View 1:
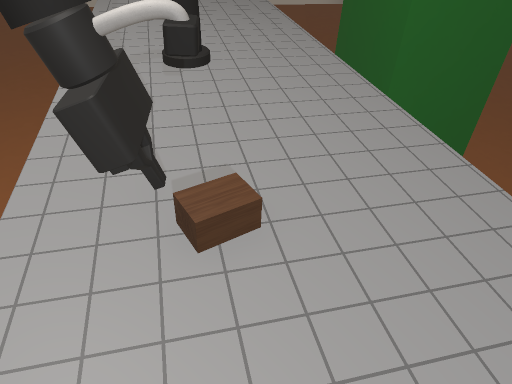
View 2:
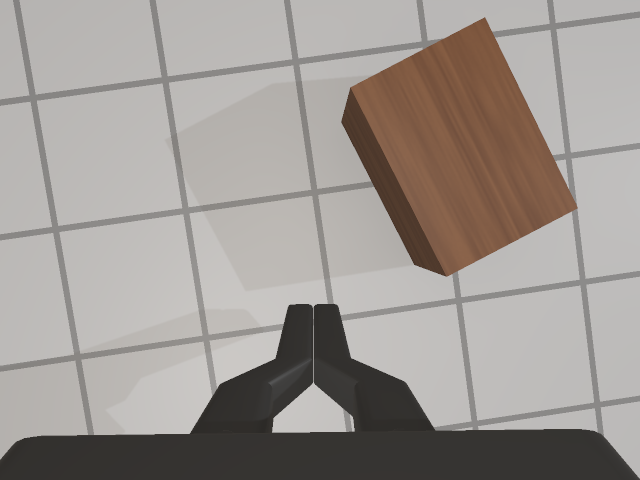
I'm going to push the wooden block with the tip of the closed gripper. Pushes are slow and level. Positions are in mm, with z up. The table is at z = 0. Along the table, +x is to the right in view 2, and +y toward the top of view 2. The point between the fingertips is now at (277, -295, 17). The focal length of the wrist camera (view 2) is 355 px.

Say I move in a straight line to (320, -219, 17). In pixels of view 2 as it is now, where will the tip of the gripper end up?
(432, 108)

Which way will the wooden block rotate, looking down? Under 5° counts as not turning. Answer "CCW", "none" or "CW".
CW

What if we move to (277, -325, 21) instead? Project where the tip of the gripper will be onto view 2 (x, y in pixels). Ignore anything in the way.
(313, 403)
